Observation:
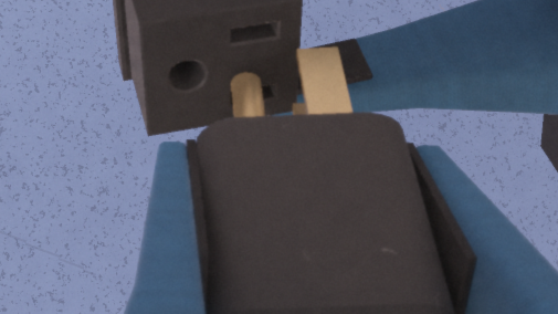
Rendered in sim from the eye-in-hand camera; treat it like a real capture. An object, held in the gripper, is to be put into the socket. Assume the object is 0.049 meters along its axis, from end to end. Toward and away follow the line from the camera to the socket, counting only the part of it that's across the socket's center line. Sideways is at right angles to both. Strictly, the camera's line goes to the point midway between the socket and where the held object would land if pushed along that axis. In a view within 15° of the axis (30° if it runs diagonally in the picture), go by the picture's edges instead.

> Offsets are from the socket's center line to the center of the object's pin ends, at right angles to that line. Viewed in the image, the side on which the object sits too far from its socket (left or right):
Right
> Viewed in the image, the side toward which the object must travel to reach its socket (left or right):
Left
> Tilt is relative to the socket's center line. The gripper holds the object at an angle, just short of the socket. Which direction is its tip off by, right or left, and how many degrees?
Right, 13 degrees
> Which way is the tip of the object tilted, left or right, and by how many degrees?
Right, 13 degrees
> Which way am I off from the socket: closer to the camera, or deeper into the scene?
Deeper into the scene.
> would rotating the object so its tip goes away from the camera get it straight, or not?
yes
